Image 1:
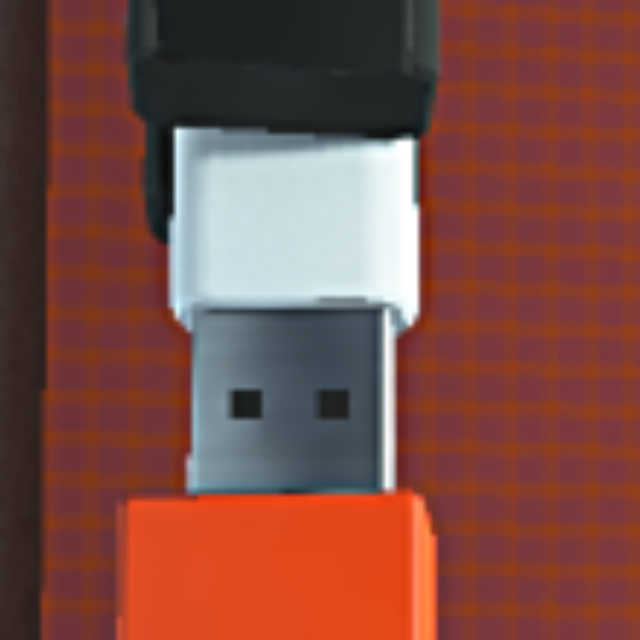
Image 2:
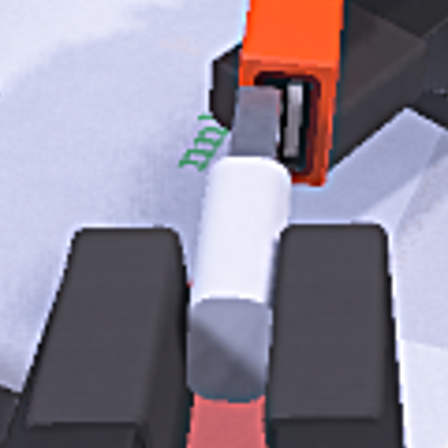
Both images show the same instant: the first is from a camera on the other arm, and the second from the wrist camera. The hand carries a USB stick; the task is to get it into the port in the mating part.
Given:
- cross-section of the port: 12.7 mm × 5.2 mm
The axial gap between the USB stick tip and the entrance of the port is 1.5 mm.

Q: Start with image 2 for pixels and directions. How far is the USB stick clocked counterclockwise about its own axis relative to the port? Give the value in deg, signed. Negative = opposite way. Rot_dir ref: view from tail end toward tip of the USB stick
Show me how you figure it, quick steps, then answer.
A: Across its tip, its midline runs from [236, 128] to [279, 132]
Matched to the port, that would run from [236, 128] to [279, 132]
So it's rolled about 0°
=> 0

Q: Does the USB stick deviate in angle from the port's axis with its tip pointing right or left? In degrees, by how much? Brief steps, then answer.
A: Tip at [257, 130]
30 mm back along its center line: [231, 348]
If it were straight, that would be at [230, 347]
The difference has a component of 0.7 px right
At about 11.35 px/mm, that's 0.7 / 11.35 = 0.1 mm
Its tail end leans asin(0.1 / 30) = 0° that way
=> 0 deg

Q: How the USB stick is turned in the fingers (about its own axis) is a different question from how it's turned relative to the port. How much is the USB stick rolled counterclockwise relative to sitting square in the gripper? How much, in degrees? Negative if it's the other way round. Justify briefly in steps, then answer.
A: Across its tip, its midline runs from [236, 128] to [279, 132]
Square in the fingers, that would run from [236, 130] to [279, 129]
So it's rolled about 8° clockwise
=> -8
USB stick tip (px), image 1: [293, 504]
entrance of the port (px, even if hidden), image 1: [282, 516]
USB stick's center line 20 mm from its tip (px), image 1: [295, 201]
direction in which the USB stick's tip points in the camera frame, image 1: [0.03, 0.98, -0.20]
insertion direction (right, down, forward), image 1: [0.03, 0.98, -0.20]
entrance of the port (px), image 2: [284, 125]
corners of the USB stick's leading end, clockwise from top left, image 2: [238, 83], [282, 87], [276, 174], [234, 170]
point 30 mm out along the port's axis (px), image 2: [261, 339]
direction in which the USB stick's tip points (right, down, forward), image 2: [-0.04, -0.67, 0.74]
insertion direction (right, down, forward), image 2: [-0.04, -0.67, 0.74]
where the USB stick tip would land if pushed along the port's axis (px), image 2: [259, 120]
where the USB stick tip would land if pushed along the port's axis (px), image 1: [293, 528]
